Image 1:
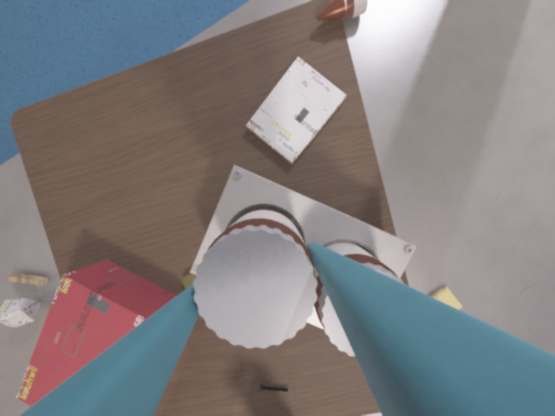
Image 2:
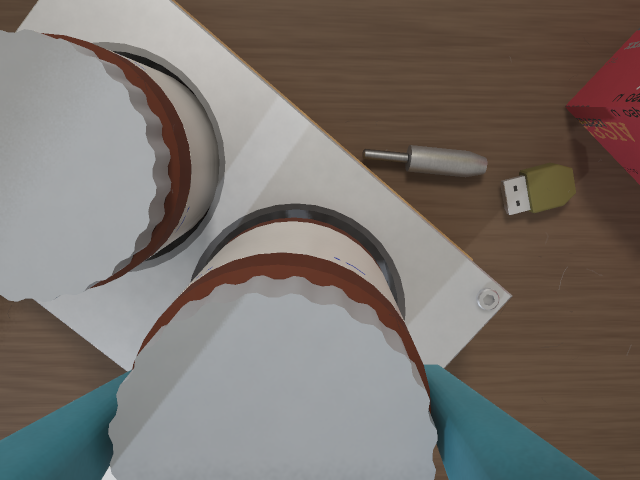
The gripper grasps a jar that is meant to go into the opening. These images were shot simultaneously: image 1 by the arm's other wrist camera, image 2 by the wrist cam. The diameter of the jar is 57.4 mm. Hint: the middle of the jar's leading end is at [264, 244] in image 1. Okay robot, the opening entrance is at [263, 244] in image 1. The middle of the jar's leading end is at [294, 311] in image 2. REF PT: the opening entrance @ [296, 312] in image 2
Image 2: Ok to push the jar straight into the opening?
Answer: Yes. It's lined up and straight, so slide it straight in.
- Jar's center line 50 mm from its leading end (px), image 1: [259, 266]
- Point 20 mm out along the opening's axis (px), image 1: [262, 251]
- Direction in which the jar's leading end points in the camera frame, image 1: [0.02, -0.11, 0.99]
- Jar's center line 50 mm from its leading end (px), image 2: [284, 378]
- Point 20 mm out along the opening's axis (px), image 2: [292, 334]
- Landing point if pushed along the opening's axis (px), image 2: [294, 311]
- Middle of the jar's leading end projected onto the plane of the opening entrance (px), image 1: [264, 244]
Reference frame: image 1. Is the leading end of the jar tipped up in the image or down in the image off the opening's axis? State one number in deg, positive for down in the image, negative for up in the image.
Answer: 0
